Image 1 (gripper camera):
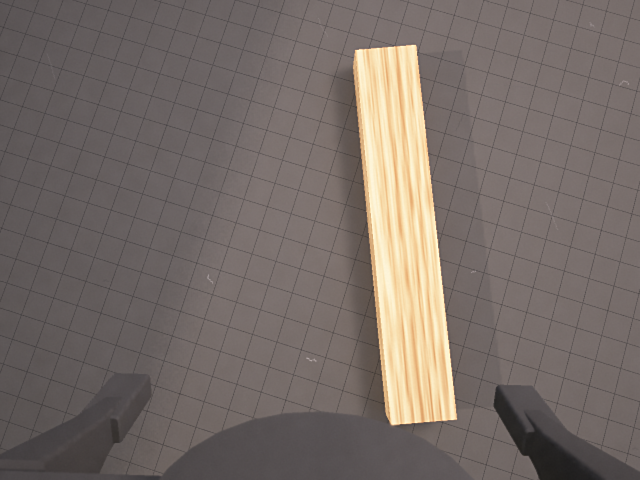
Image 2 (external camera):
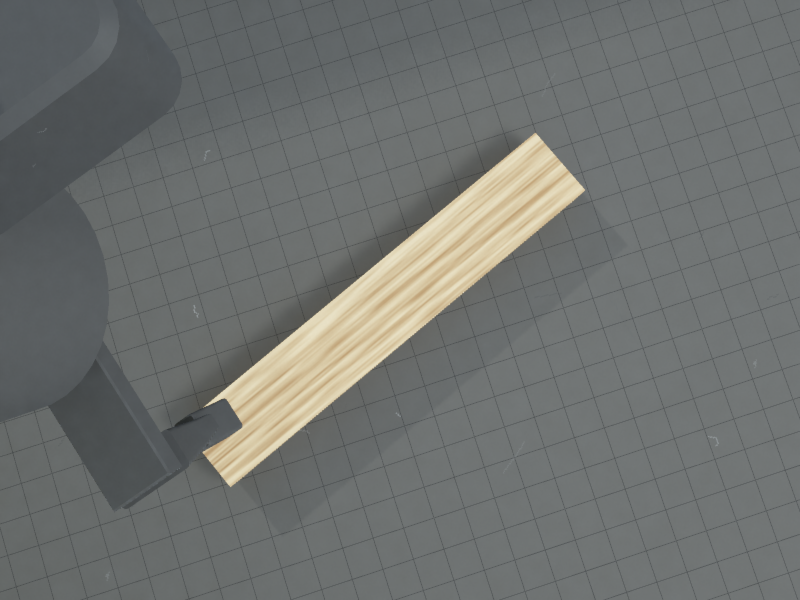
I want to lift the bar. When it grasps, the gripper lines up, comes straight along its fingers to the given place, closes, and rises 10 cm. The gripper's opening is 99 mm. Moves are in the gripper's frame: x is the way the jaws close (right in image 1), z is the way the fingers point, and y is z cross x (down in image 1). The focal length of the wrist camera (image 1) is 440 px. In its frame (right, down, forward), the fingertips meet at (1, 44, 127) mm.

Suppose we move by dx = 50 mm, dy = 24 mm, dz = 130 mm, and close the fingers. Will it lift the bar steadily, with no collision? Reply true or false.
true

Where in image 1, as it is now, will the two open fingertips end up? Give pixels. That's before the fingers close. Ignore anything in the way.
(325, 298) and (494, 303)

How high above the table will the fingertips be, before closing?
13 mm
